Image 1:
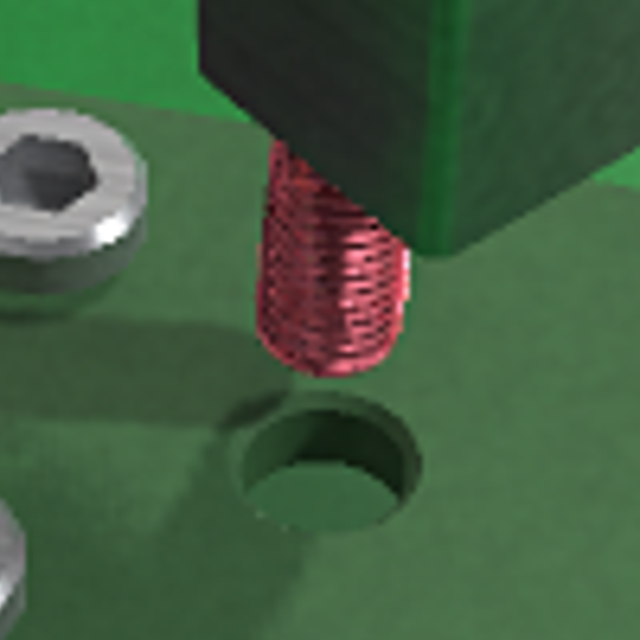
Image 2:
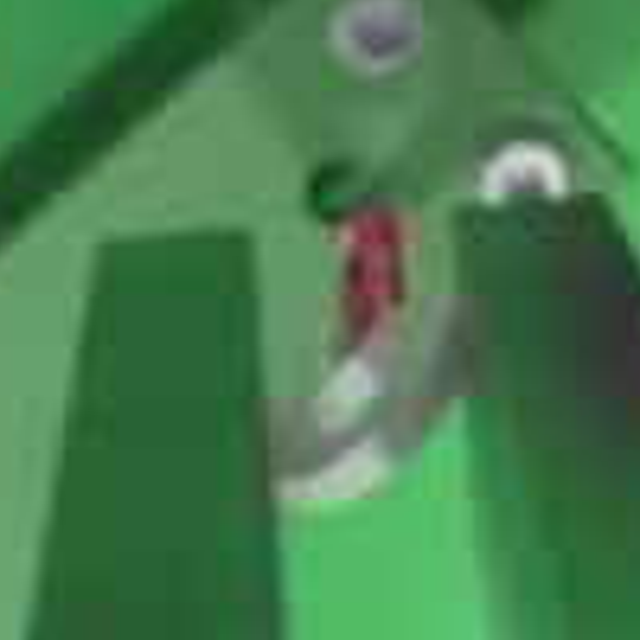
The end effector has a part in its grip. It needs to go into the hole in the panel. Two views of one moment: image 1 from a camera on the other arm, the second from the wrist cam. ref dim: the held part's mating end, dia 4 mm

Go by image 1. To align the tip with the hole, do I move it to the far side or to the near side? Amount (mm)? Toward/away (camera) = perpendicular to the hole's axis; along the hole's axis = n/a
near side, 2.7 mm
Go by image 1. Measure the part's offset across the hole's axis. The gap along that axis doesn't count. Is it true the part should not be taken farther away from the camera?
Yes
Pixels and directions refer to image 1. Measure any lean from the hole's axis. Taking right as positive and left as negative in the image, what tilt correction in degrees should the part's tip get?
3.0°
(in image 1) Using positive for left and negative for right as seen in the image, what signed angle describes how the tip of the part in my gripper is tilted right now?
3.0°
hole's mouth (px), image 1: (324, 462)
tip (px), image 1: (326, 325)
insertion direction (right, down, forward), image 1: [-0.01, 0.70, 0.71]
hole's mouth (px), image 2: (340, 193)
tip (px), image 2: (376, 230)
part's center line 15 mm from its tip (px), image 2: (370, 340)
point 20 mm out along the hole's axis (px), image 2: (353, 335)
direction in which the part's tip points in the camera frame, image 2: [0.02, -0.40, 0.92]
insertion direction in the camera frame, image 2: [-0.05, -0.39, 0.92]
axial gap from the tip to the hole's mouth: 2.4 mm
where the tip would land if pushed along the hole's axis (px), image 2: (374, 215)
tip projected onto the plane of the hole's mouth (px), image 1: (323, 386)
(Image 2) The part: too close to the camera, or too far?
Too far
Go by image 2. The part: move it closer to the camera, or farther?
Closer
